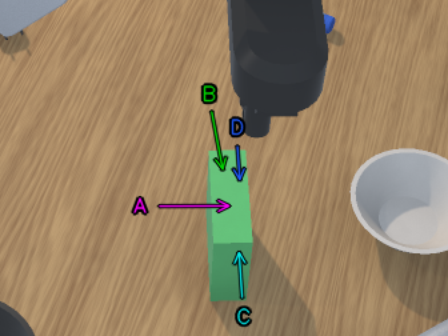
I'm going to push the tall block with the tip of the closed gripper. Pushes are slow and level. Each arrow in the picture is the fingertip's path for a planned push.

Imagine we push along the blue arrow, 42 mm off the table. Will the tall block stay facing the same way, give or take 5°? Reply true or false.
true
